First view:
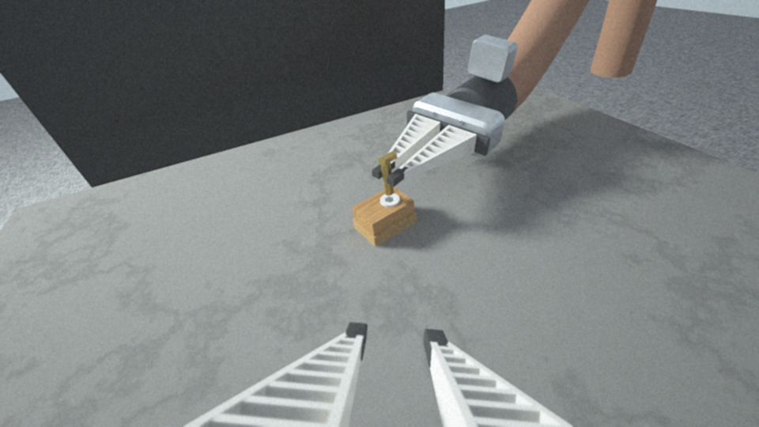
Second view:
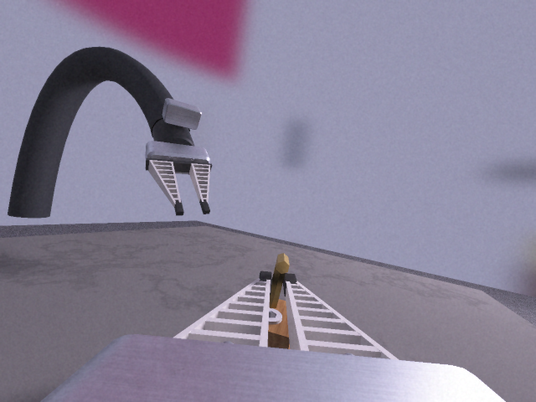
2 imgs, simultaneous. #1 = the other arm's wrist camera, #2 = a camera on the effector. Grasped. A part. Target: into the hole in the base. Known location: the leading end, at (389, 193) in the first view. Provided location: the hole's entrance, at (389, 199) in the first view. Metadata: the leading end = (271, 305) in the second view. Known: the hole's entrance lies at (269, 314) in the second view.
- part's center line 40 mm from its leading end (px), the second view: (283, 257)
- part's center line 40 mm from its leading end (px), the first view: (384, 156)
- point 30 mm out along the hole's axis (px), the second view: (275, 276)
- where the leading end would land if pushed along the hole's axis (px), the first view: (389, 199)
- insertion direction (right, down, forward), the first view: [0.10, 0.76, 0.64]
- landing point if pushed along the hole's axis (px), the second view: (269, 314)
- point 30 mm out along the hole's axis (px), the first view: (387, 174)

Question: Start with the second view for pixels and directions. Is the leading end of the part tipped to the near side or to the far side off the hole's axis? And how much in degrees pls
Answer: far side, 4°

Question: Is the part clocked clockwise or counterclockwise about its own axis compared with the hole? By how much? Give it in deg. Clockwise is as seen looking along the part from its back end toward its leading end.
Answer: Unclear from this view: somewhere between 4° clockwise and 26° counterclockwise. A closer look or another angle would help.

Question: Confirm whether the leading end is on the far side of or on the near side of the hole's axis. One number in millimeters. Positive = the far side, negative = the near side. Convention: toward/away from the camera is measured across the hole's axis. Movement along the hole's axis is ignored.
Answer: 0
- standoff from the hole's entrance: 7 mm

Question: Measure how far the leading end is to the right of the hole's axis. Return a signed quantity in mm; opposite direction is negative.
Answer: 0
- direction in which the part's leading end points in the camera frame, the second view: [-0.24, 0.97, 0.08]

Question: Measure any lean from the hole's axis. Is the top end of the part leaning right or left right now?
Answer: Right

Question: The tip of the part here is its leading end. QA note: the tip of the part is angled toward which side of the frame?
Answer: Left
